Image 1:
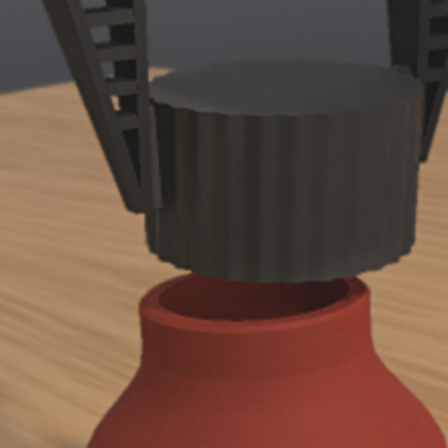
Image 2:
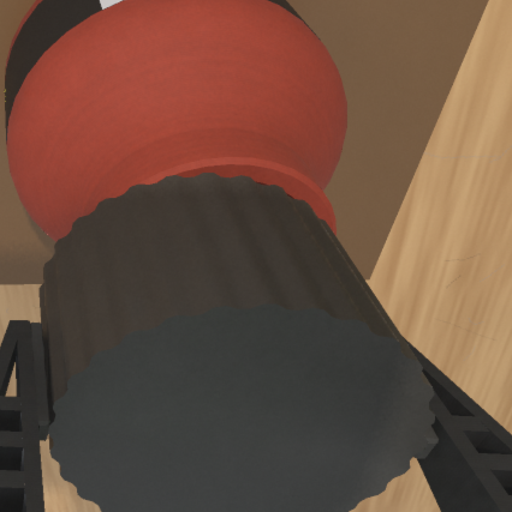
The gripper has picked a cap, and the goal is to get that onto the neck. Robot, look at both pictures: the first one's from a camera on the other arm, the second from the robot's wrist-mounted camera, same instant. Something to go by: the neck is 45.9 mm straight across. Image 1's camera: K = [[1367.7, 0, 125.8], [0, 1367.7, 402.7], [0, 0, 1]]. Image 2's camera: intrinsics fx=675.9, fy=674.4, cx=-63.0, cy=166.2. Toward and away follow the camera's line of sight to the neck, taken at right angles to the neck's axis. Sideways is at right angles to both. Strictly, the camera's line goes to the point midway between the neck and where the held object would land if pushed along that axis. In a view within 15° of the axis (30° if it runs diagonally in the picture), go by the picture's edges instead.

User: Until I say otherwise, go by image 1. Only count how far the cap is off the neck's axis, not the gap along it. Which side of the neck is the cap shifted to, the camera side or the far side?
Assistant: The far side, 3.6 mm.
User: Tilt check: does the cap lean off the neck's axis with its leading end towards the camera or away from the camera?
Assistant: Away
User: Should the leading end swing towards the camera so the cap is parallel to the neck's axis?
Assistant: Yes
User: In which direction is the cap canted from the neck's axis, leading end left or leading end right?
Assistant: Left
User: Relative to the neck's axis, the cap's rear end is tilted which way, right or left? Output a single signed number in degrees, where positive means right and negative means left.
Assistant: 3
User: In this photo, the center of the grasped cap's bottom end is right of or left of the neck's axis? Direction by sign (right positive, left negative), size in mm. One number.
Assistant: 5.6
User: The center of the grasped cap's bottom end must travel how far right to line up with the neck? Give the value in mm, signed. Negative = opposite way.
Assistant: -5.6
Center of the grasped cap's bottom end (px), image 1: (278, 239)
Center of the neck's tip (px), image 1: (253, 292)
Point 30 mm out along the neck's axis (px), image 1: (244, 140)
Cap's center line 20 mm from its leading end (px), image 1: (280, 138)
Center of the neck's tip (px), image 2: (209, 255)
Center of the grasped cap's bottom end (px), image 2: (185, 293)
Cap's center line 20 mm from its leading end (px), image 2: (213, 381)
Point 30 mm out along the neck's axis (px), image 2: (258, 390)
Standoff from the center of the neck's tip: 9.5 mm
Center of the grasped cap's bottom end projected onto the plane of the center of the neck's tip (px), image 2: (173, 256)
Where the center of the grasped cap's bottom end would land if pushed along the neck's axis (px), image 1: (280, 285)
